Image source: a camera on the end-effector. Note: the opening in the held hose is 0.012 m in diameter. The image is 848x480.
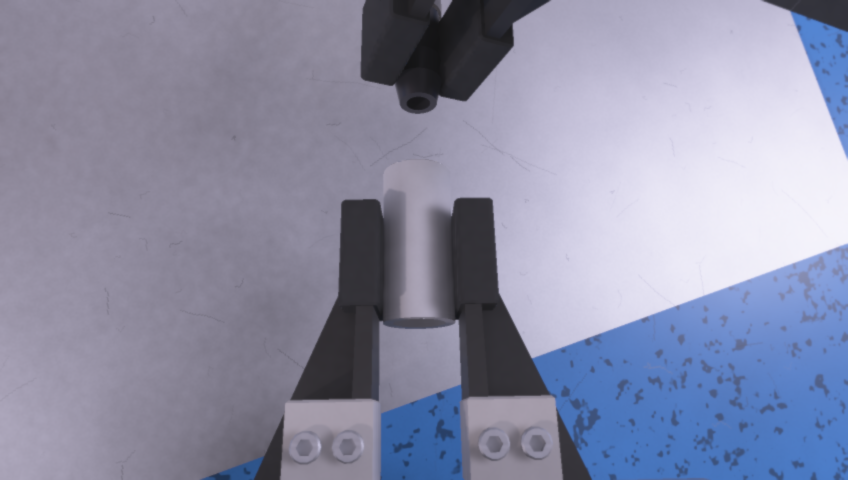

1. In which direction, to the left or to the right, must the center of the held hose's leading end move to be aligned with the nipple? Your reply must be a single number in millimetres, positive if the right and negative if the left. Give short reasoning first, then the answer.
Leading end at [416, 173], nipple at [418, 103]
Gap along the axis ≈ 13.8 mm
Pushed straight on, it lands at [415, 125]
Its miss has a component of 2.7 px to the left
Scale that way ≈ 4.02 px/mm
Offset = 2.7 / 4.02 = 0.7 mm
=> 0.7
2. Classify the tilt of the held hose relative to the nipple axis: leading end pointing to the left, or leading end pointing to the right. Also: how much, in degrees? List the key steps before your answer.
Leading end at [416, 173]
30 mm back along its center line: [418, 291]
If it were straight, that would be at [418, 291]
The difference has a component of 0.0 px to the left
At about 4.32 px/mm, that's 0.0 / 4.32 = 0.0 mm
Its back end leans asin(0.0 / 30) = 0° that way
=> 0°
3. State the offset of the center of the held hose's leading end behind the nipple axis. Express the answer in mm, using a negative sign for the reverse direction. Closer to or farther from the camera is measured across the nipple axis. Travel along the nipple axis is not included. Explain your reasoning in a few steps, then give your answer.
Leading end at [416, 173], nipple at [418, 103]
Gap along the axis ≈ 13.8 mm
Pushed straight on, it lands at [415, 125]
Its miss has a component of 21.6 px away from the viewer
Scale that way ≈ 2.2 px/mm
Offset = 21.6 / 2.2 = 9.8 mm
=> 9.8
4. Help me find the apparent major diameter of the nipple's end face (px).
37
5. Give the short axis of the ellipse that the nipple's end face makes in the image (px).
21
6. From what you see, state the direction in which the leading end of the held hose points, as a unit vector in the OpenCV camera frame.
[-0.02, -0.95, 0.32]
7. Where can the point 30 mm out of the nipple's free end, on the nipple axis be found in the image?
[420, 220]
